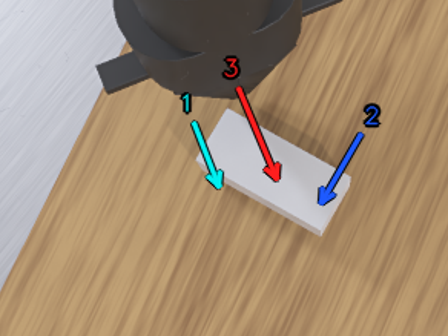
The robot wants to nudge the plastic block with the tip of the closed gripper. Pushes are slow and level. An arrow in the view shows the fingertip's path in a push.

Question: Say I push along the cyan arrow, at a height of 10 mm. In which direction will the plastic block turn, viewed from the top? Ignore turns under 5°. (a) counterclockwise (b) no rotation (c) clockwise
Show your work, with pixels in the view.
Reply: The push goes from (194, 123) to (218, 185).
In the view, it goes mostly down.
The center of mass is at (274, 173).
The push's line passes left of the center of mass.
Pushing down, left of the center of mass, turns it counterclockwise.
Answer: a
